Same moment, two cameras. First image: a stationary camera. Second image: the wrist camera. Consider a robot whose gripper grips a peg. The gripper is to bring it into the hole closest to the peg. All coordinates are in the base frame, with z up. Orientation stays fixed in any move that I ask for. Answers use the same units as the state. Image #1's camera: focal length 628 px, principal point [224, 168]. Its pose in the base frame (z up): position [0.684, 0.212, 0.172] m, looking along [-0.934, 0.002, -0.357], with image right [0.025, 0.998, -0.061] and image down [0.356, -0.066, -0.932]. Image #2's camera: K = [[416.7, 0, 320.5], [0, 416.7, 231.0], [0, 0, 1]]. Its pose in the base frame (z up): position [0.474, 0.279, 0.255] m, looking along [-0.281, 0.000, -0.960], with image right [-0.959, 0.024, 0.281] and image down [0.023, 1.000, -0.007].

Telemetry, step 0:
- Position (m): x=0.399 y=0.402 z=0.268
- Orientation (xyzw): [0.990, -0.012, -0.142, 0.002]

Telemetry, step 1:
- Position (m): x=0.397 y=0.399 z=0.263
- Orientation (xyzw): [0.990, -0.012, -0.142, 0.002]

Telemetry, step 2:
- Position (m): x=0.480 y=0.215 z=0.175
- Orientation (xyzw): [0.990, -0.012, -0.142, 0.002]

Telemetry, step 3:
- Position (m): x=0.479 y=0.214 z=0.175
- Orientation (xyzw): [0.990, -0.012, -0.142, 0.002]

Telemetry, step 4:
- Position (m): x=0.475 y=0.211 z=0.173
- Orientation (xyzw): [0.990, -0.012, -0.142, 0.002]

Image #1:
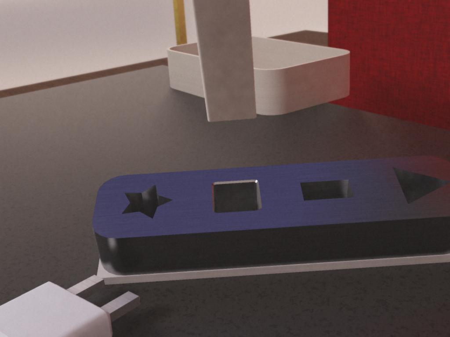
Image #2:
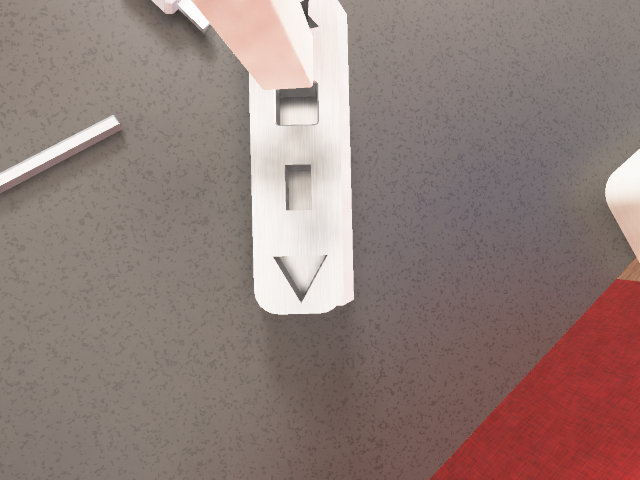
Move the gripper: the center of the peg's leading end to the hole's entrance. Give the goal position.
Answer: x=0.461 y=0.211 z=0.128
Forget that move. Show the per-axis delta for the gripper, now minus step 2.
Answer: x=-0.005 y=-0.004 z=-0.002
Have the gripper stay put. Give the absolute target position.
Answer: x=0.475 y=0.211 z=0.173
